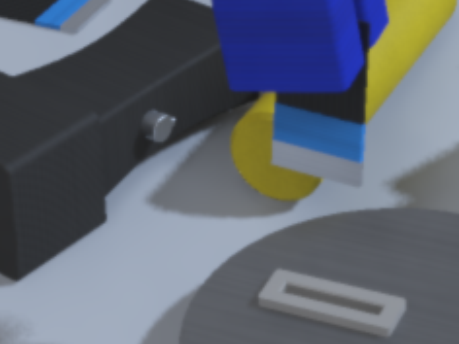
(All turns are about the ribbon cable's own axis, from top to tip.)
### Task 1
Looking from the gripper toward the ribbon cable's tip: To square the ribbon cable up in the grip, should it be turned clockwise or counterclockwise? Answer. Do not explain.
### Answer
Counterclockwise

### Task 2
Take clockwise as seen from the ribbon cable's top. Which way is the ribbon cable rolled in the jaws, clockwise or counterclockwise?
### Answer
Clockwise
